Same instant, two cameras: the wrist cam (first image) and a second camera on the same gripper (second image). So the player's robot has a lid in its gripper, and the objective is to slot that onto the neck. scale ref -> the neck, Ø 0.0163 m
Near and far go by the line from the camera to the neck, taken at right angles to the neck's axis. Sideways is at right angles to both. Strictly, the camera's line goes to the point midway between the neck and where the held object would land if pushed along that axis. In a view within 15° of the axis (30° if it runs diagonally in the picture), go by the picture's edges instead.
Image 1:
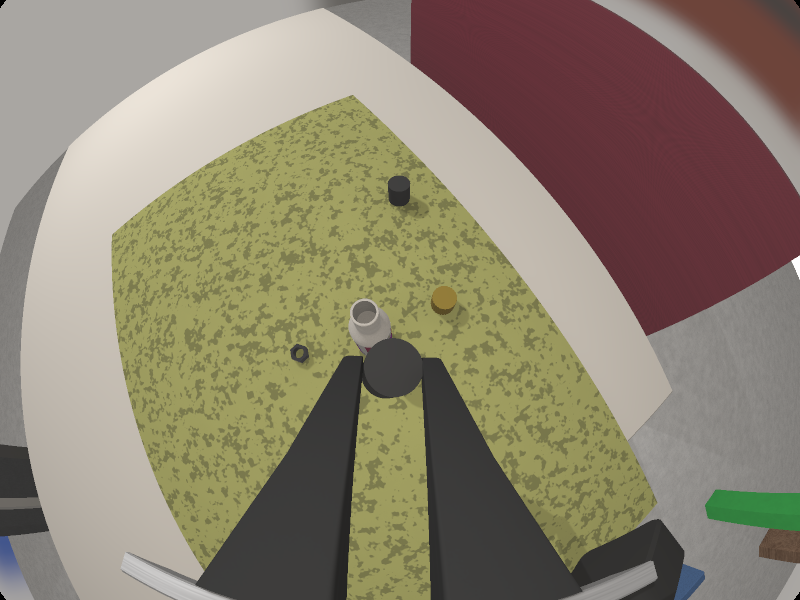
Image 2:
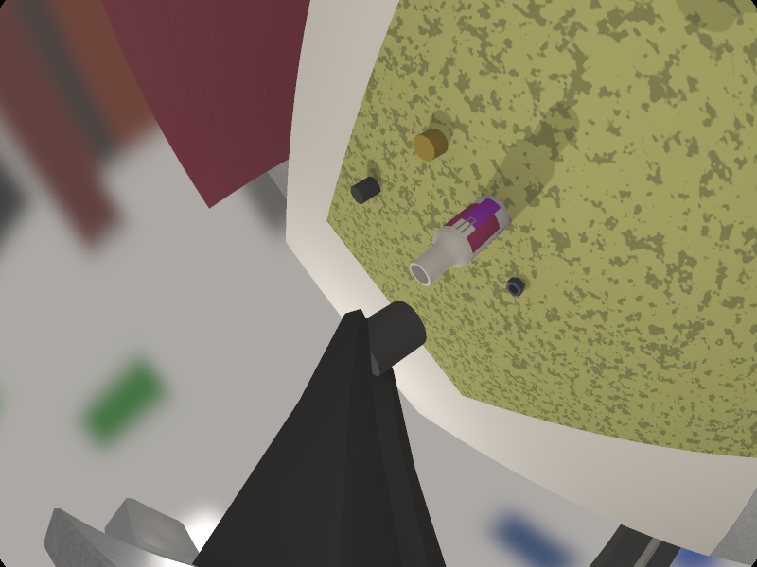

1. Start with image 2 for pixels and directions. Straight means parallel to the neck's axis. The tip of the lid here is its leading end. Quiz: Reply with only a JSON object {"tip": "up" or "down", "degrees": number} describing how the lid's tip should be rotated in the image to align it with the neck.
{"tip": "up", "degrees": 7.3}
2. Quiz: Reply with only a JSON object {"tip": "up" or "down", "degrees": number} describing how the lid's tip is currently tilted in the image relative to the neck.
{"tip": "down", "degrees": 7.3}
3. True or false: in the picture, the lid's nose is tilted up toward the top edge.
False
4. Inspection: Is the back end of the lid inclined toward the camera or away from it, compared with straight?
The back end is inclined 7.2° toward the camera.
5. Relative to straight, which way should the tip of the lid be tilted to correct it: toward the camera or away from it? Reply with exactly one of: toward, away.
toward
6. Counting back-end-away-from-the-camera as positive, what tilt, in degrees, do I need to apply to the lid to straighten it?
7.2 degrees
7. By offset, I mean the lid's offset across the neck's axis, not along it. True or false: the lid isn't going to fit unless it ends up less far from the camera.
False
